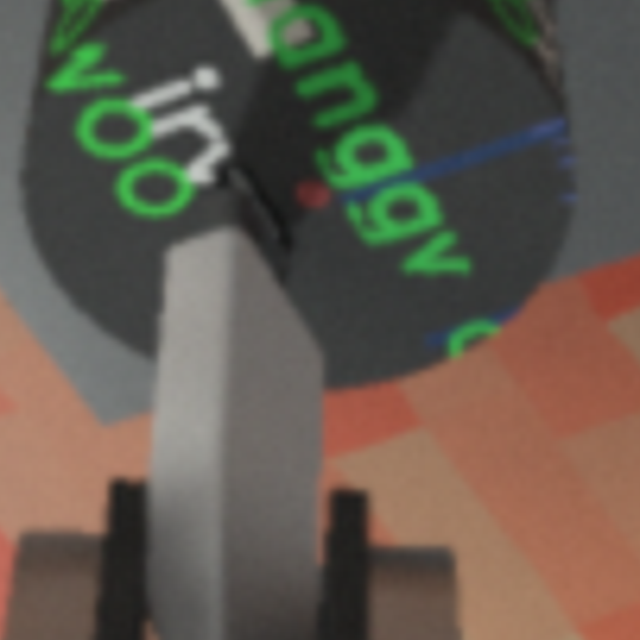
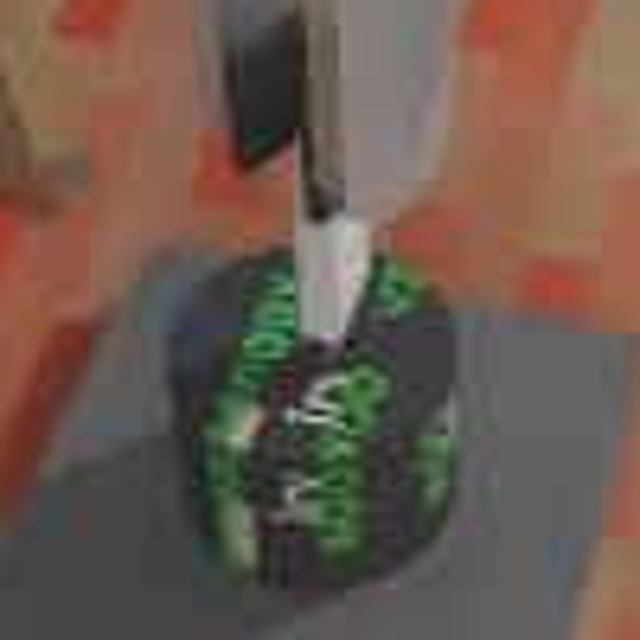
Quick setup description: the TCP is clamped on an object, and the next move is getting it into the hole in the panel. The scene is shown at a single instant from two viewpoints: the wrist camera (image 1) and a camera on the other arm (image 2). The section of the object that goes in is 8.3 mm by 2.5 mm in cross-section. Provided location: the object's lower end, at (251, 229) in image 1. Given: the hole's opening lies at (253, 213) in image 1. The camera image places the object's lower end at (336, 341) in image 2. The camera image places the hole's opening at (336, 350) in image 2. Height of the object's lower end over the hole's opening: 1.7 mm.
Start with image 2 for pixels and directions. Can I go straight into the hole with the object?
Yes. It's lined up and straight, so push it straight in.

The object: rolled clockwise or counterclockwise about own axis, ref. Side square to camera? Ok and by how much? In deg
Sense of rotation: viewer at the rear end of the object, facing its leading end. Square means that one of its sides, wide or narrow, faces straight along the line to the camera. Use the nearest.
Can't tell exactly from this view: probably between 37.0 degrees clockwise and 7.0 degrees clockwise. A closer look or another angle would help.

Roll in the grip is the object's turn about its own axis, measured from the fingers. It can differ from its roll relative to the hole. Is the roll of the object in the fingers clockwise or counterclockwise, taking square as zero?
counterclockwise
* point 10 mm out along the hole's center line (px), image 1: (249, 316)
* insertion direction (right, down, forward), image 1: [0.00, -0.75, 0.66]
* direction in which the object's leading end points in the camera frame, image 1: [0.00, -0.75, 0.66]
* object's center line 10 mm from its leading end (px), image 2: (334, 284)
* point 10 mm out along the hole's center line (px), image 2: (333, 294)
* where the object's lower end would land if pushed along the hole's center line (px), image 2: (336, 351)
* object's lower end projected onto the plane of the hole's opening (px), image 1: (252, 213)
